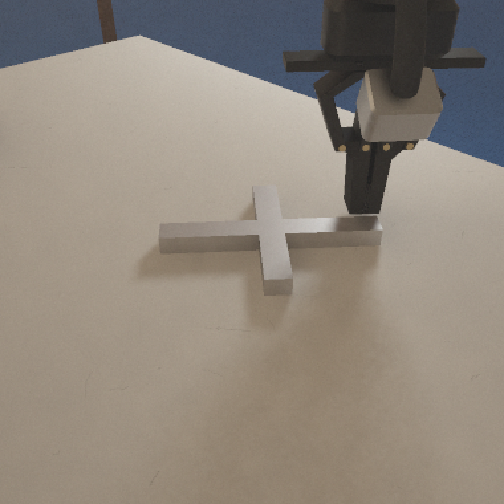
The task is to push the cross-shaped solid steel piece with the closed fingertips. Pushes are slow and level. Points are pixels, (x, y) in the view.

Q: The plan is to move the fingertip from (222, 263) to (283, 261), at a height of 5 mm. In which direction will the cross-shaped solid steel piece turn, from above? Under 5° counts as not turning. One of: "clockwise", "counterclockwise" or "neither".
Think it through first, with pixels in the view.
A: In the view, it goes mostly right.
The center of mass is at (270, 234).
The push's line passes below the center of mass.
Pushing right, below the center of mass, turns it counterclockwise.
Answer: counterclockwise
